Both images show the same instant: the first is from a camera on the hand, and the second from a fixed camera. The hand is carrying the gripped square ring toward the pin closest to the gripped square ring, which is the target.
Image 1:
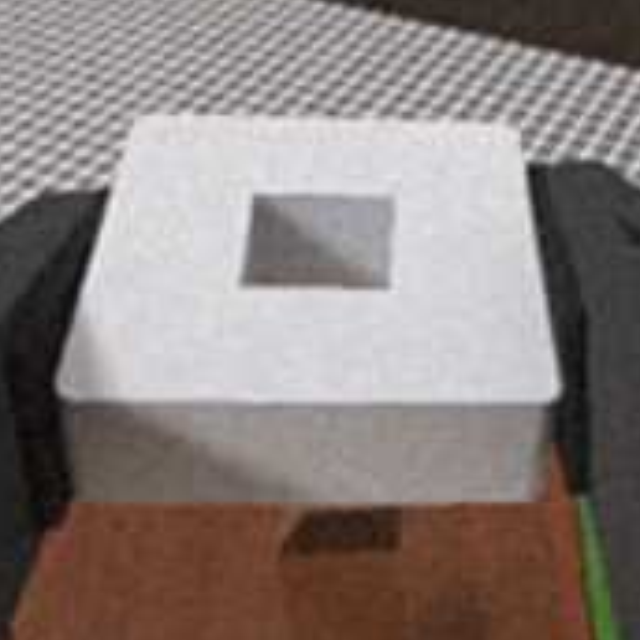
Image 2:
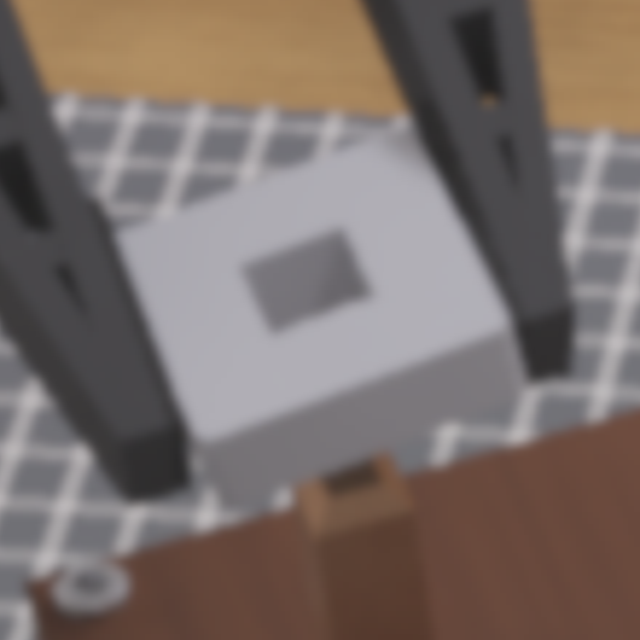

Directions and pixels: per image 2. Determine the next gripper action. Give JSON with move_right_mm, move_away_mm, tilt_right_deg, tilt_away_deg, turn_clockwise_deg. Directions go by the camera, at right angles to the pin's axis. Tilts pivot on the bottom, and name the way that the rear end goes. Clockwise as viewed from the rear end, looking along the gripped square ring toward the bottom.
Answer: {"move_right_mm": 0.1, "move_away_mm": 0.1, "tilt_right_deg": 6, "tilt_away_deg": 1, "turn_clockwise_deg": 2}
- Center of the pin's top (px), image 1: (338, 484)
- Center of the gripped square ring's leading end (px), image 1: (321, 340)
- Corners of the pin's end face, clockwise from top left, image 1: (307, 459), (372, 456), (370, 509), (302, 512)
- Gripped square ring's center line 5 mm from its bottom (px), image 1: (321, 281)
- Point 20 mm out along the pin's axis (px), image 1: (310, 269)
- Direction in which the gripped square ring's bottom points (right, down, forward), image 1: [-0.07, 0.82, 0.57]
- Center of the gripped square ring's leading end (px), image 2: (328, 353)
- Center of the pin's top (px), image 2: (348, 472)
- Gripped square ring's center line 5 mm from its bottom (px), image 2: (315, 310)
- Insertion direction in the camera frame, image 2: [0.02, 0.71, 0.70]
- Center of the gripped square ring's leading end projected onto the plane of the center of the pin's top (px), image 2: (347, 473)
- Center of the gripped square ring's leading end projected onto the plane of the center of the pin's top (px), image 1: (339, 482)
